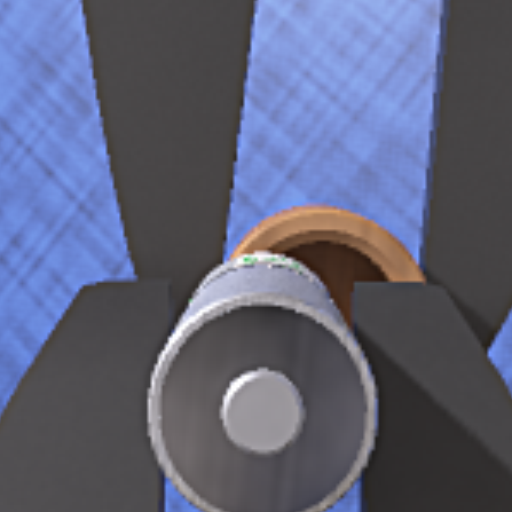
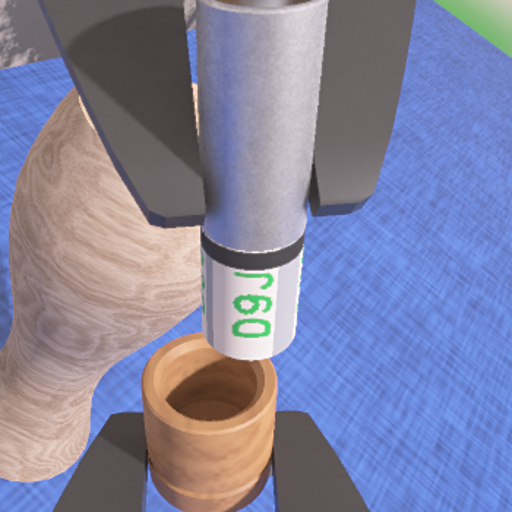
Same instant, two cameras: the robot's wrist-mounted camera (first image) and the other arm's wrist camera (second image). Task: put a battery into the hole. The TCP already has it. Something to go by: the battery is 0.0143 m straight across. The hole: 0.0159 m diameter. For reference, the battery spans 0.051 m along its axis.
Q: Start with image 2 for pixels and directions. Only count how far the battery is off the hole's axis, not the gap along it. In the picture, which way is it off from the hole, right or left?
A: right
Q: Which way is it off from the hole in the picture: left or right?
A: Right
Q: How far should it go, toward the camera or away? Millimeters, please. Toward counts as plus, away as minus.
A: +0.8 mm
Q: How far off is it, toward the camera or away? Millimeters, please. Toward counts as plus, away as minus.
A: -0.8 mm
